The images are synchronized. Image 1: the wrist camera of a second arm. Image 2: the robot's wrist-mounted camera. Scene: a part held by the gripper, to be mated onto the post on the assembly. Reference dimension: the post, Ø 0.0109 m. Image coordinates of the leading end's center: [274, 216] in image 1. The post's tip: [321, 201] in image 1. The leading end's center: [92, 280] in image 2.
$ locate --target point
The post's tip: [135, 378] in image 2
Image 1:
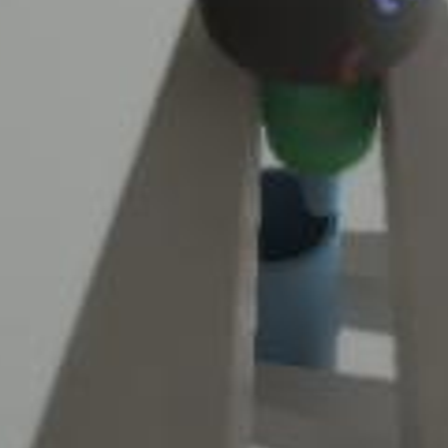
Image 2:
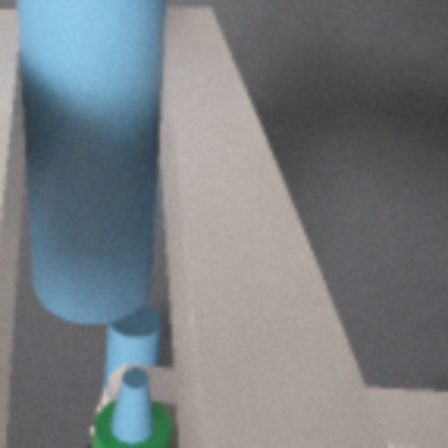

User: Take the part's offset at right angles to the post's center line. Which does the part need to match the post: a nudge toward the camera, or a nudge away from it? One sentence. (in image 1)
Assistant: It needs a nudge toward the camera.

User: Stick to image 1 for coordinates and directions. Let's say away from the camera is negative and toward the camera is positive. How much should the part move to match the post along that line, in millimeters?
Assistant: +6.4 mm
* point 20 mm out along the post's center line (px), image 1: [323, 304]
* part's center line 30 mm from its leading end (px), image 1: [283, 346]
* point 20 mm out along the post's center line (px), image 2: [140, 273]
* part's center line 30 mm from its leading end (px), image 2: [91, 82]
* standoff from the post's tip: 11.7 mm
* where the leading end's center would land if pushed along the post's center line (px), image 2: [92, 339]
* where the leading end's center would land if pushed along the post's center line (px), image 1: [269, 151]

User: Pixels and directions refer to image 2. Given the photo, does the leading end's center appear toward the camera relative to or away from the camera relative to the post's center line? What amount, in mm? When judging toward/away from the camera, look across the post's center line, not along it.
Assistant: away, 6.0 mm

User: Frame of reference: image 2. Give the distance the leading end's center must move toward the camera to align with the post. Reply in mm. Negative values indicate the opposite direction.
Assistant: +6.0
